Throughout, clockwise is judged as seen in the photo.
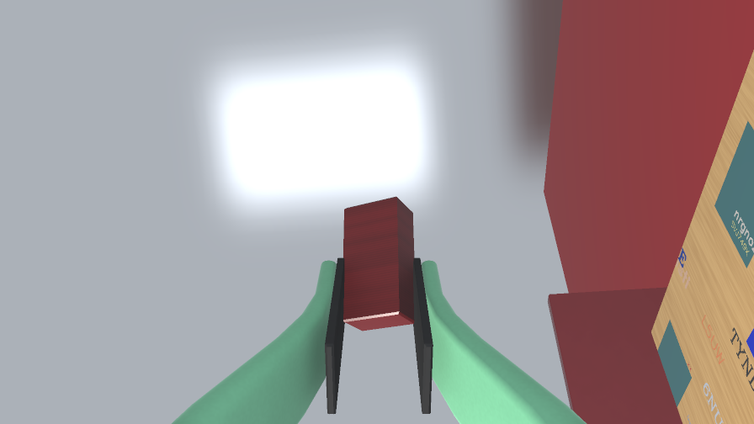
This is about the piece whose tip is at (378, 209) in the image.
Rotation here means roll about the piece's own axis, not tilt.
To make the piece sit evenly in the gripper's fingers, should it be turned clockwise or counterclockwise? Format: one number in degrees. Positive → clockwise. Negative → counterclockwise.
26

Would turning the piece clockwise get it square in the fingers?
yes
